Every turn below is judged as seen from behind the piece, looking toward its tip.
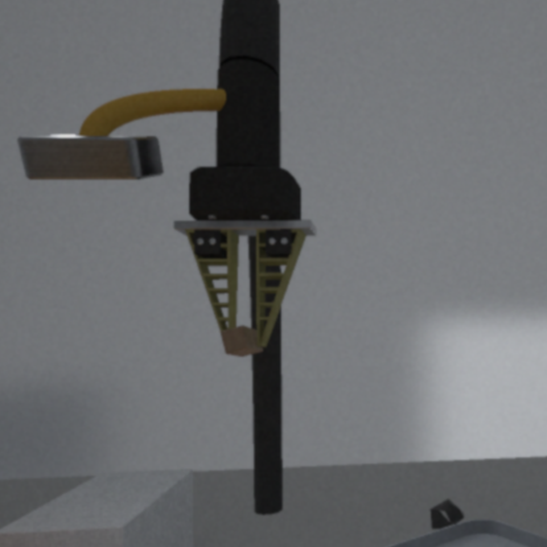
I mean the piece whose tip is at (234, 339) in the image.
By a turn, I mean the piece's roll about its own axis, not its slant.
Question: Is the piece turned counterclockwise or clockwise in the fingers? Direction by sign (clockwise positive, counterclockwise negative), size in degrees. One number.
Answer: 16
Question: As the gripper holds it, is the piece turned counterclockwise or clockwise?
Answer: Clockwise
